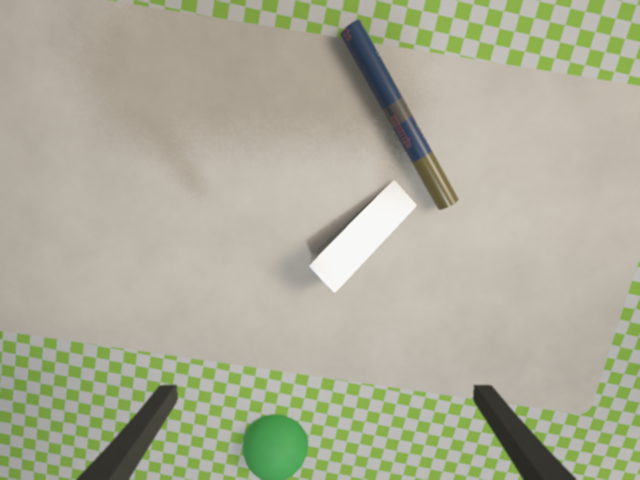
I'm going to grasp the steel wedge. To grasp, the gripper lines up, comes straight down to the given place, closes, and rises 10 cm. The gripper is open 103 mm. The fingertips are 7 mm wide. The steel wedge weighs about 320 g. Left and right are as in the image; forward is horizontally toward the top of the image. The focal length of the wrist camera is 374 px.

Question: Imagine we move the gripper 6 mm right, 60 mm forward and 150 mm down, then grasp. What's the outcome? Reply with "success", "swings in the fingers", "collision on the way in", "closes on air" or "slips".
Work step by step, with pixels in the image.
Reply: Open fingertips: (261, 192) and (405, 191)
Their height above the table: 14 mm
Way in: clear.
Between the pads: nothing. They close 5 mm short of it.
Answer: closes on air

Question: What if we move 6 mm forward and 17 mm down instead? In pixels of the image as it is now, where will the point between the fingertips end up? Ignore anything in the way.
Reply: (324, 351)

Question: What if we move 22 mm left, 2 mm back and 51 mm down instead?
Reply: (278, 333)
